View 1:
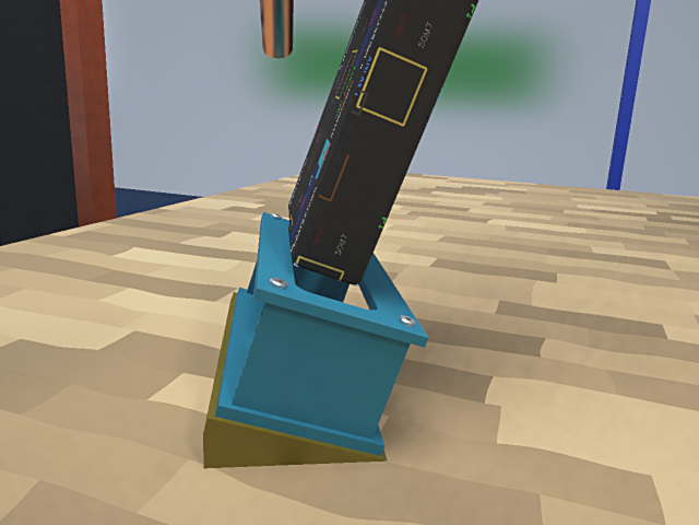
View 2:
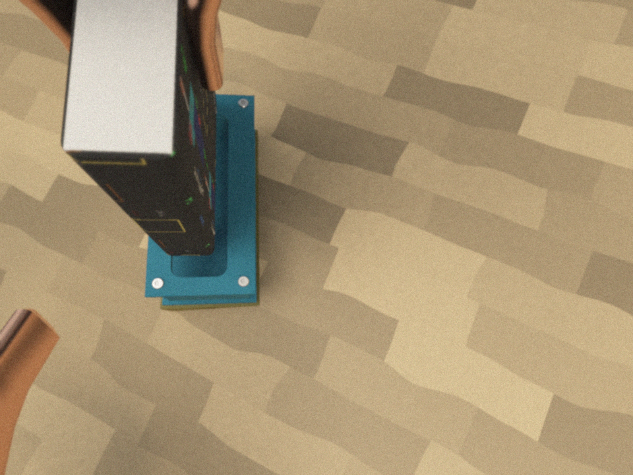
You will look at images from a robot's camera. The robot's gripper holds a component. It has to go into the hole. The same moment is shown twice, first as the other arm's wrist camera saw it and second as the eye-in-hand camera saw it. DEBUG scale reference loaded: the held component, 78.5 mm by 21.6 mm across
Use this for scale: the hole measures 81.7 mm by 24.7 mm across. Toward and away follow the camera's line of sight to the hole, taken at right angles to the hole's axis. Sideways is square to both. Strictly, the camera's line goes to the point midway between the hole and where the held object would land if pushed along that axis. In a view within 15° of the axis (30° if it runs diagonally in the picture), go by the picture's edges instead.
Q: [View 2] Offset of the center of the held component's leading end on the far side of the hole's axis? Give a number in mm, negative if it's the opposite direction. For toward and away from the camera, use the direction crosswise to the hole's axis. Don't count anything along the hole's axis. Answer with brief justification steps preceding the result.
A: View 2: leading end at (191,172), hole at (201,191)
View 1: leading end at (317,239), hole at (325,261)
Let g be the gap along the axis, d the offset away from view 2's camera, and s the offset to the right in view 2
s ≈ -1.0 mm
In view 2 it looks 9.4 mm out along the axis: 0.38 g + 0.93 d + 0.01 s = 9.4
In view 1 it looks 6.1 mm out along the axis: 0.97 g + 0.2 d + 0.11 s = 6.1
Solving: g = 4.7 mm, d = 8.2 mm
So: 8.2
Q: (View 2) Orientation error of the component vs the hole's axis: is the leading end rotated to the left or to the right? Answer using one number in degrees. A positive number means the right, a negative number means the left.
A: -1
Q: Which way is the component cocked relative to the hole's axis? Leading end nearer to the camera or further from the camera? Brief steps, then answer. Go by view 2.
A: If it were straight, the component would be seen about 25° from end-on
It's seen about 22° from end-on
Its tail end leans 25 - 22 = 3° nearer to the camera, so its leading end points further from the camera
So: further
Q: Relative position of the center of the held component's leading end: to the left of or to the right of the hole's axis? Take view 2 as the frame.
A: left
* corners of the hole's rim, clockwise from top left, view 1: (287,225), (345,243), (380,313), (295,288)
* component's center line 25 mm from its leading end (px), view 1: (344,172)
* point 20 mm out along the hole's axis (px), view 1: (344,205)
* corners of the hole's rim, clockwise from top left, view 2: (177,113), (228,114), (227,276), (170,277)
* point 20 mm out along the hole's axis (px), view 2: (194,174)
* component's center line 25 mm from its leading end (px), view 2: (184,150)
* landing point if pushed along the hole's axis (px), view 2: (193,176)
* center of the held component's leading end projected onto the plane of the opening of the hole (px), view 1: (313,252)
